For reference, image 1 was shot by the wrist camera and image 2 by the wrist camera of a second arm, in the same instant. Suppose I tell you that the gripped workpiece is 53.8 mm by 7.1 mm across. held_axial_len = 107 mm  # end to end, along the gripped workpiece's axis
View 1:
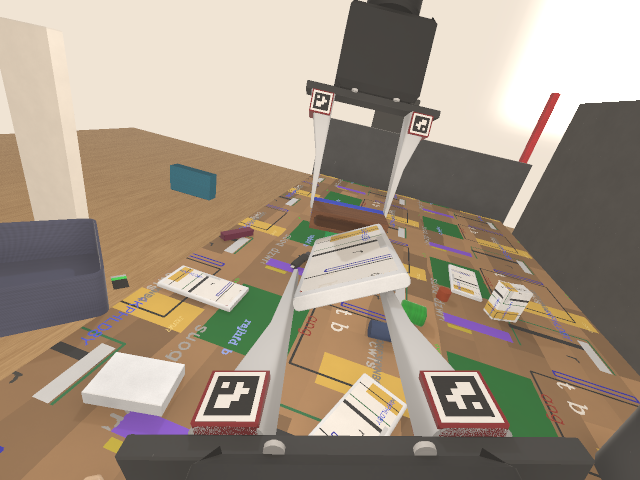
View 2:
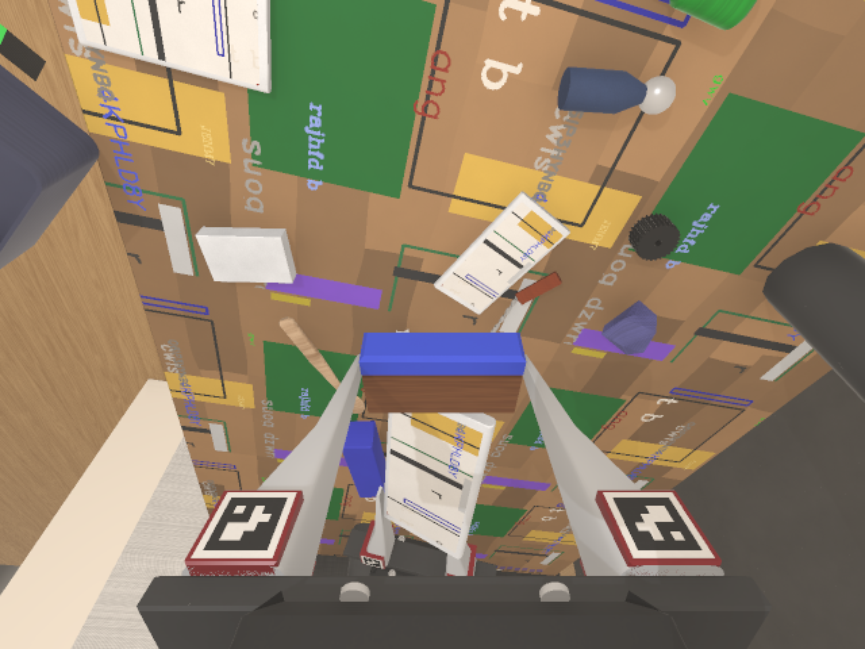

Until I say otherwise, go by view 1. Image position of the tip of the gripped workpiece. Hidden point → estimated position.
[348, 235]
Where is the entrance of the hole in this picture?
[348, 226]
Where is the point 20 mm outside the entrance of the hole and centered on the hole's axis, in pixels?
[350, 237]
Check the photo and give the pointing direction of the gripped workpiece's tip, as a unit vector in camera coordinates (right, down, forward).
[0.08, -0.25, 0.96]
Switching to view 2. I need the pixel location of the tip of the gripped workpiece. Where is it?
[441, 400]
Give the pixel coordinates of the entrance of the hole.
[441, 398]
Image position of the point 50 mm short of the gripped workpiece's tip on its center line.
[430, 470]
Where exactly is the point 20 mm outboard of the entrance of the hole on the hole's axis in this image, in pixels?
[440, 423]
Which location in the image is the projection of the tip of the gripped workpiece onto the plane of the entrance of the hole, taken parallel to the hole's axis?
[441, 390]
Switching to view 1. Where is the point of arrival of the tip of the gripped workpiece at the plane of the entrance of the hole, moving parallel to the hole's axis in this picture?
[347, 231]
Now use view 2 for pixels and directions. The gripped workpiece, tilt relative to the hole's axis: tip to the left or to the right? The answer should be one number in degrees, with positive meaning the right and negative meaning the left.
+5
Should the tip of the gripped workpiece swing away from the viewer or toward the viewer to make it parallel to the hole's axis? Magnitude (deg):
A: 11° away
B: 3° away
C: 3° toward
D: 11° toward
D
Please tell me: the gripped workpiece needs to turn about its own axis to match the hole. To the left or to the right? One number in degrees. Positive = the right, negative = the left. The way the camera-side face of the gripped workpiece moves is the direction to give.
+28
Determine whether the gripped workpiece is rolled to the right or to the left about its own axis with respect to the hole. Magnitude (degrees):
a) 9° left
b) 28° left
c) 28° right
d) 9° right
b
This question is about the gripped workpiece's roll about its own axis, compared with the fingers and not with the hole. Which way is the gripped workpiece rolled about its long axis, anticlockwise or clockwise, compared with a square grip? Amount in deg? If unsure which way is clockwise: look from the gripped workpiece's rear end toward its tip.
Anticlockwise, 15°
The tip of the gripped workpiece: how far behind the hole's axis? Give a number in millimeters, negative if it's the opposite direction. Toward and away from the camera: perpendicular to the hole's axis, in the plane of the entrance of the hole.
+4.4
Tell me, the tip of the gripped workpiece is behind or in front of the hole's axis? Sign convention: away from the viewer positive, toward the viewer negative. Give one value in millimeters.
+4.4
